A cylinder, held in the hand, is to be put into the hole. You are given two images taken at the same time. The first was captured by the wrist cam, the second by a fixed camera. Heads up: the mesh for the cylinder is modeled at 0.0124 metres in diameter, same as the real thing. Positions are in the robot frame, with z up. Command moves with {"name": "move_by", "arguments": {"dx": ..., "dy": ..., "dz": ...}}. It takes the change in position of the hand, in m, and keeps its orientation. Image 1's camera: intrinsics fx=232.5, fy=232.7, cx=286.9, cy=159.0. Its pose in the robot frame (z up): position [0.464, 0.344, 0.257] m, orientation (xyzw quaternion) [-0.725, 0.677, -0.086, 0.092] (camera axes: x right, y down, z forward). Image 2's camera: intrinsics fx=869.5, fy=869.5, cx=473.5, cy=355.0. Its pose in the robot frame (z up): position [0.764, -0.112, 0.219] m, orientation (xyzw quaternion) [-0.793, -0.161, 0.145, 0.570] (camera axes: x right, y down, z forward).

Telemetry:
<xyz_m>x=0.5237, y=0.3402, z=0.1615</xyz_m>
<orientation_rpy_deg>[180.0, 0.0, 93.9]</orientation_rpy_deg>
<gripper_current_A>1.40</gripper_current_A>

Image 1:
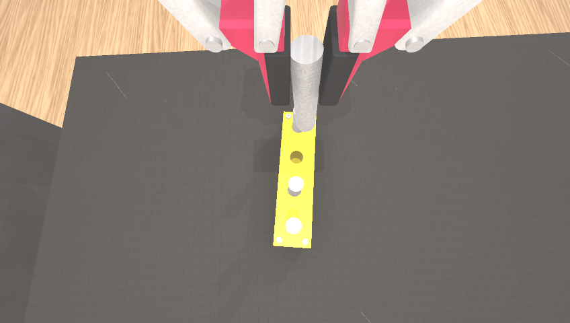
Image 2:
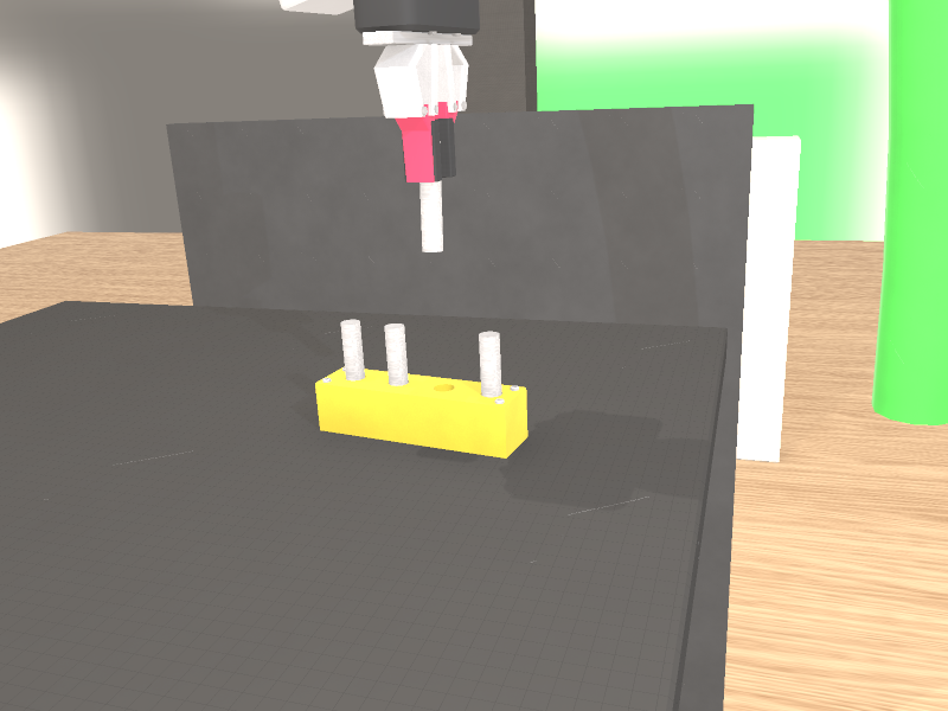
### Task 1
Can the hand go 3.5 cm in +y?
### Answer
{"name": "move_by", "arguments": {"dx": 0.0000, "dy": 0.0350, "dz": 0.0000}}
